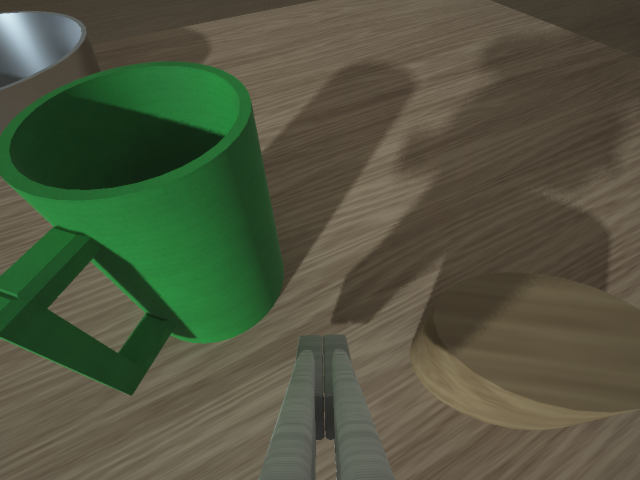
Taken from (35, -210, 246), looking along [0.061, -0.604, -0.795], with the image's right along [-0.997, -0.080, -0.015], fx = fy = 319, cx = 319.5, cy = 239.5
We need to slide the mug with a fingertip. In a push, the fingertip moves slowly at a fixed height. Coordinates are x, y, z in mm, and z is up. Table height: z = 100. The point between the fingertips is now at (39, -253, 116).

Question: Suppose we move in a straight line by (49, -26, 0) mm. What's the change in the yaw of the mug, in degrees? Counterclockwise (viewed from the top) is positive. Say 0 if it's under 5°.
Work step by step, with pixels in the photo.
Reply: The push goes from (322, 350) to (222, 285).
In the photo, it goes mostly left.
The center of mass is at (183, 239). Projected to the push's height, it's at (202, 271).
The push's line passes through the center of mass.
Pushing left, through the center of mass, slides it with almost no turn.
Answer: 0
